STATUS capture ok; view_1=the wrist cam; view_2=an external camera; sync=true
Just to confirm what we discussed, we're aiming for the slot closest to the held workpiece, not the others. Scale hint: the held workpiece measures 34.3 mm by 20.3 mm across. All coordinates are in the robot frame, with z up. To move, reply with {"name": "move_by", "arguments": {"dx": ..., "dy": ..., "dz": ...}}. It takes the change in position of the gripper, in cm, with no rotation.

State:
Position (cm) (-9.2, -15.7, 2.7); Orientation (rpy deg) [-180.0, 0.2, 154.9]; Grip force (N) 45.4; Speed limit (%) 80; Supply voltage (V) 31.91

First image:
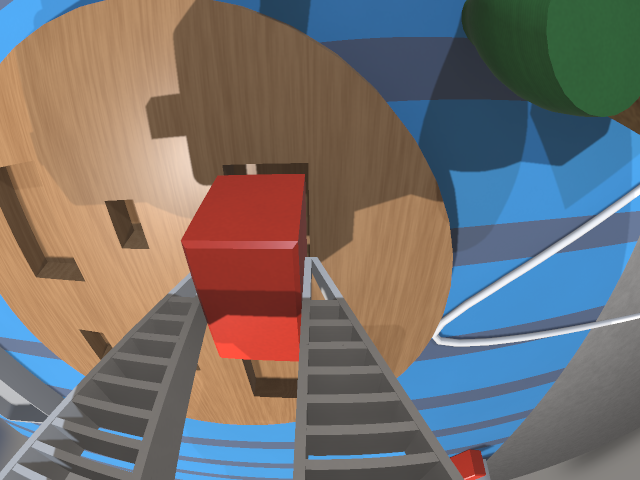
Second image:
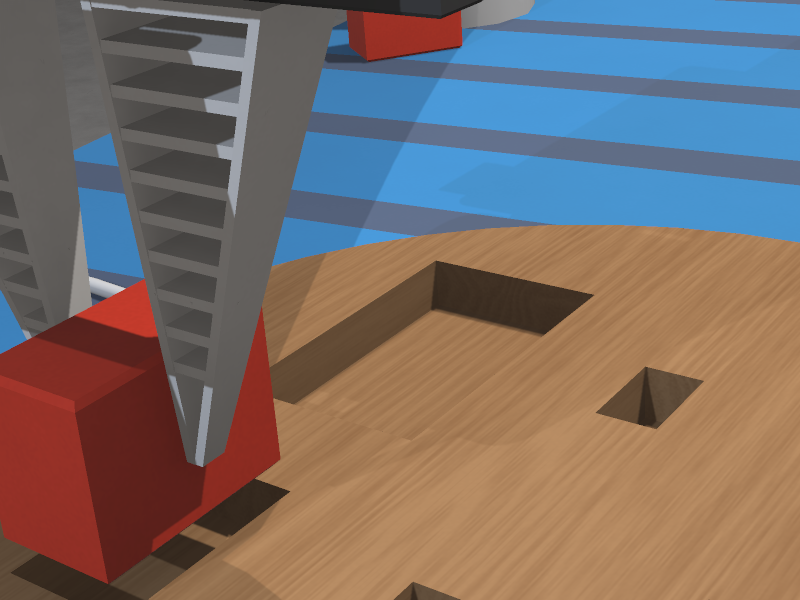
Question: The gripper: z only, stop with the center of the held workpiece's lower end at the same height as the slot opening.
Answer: {"name": "move_by", "arguments": {"dx": 0.0, "dy": 0.0, "dz": -0.5}}

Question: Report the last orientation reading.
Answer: [-180.0, 0.2, 154.9]

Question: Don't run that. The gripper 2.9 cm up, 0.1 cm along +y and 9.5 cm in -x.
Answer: {"name": "move_by", "arguments": {"dx": -9.5, "dy": 0.1, "dz": 2.9}}
